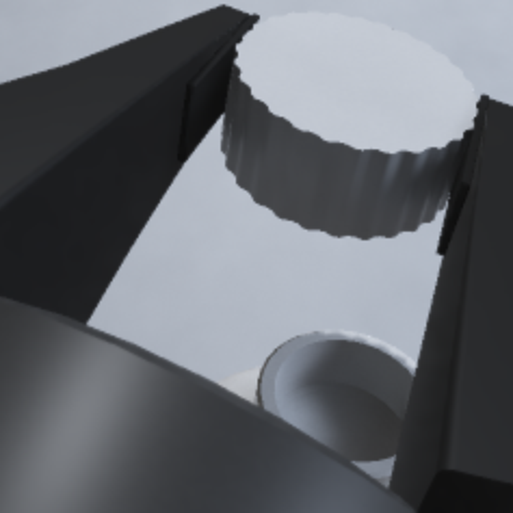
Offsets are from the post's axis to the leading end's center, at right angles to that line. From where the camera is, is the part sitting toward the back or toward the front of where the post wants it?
back

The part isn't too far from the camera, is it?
Yes, it is.

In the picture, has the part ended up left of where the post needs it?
Yes

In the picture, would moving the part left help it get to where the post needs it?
No

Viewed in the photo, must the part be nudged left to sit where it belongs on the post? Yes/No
No
